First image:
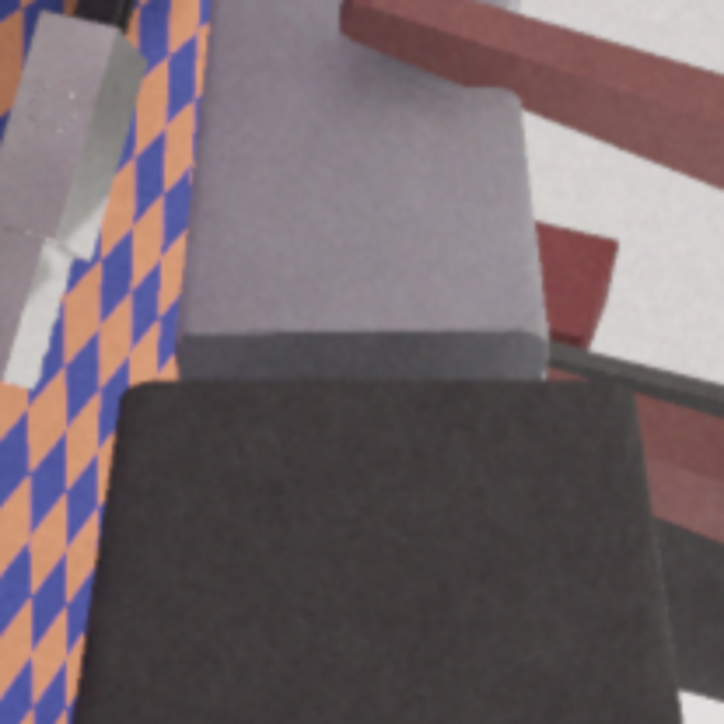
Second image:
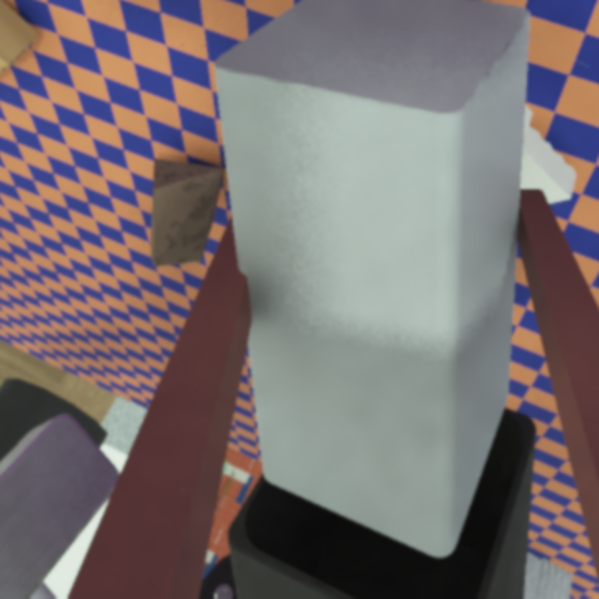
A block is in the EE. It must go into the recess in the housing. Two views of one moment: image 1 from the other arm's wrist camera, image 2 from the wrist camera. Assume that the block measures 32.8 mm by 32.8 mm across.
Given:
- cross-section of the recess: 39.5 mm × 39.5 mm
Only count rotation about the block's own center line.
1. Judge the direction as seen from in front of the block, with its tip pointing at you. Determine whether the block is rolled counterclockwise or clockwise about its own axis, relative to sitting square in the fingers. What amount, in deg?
Counterclockwise, 25 degrees

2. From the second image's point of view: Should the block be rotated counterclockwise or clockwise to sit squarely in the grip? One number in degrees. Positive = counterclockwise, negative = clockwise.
25

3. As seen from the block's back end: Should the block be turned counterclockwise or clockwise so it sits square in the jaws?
Counterclockwise
